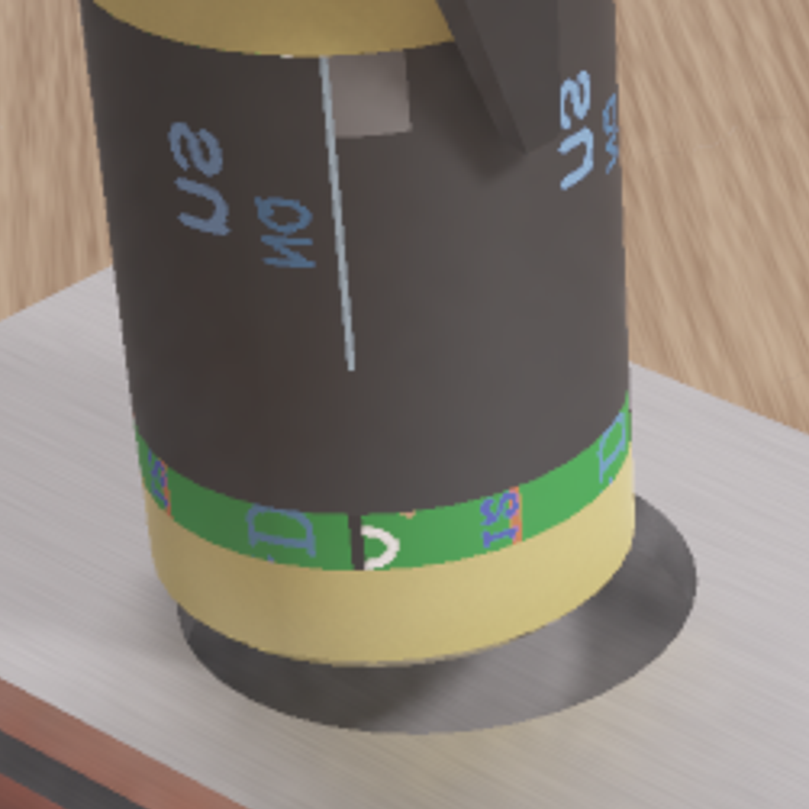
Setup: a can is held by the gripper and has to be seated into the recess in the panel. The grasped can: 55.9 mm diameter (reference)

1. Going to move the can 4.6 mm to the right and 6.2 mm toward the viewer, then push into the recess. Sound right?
Yes. It's already straight, so go ahead.

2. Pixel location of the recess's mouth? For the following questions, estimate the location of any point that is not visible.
(438, 586)

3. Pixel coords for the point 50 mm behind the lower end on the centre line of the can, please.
(361, 147)

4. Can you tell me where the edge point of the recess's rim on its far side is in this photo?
(426, 454)

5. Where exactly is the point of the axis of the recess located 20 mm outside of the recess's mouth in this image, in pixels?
(426, 435)

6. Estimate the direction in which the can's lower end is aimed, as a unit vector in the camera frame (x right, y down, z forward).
[0.02, 0.79, 0.61]

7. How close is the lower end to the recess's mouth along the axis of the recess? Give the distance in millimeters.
2.4 mm

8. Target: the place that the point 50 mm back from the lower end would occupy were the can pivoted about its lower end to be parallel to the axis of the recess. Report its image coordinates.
(362, 147)

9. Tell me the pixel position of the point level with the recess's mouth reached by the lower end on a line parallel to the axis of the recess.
(396, 560)

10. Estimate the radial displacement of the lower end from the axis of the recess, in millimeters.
7.7 mm
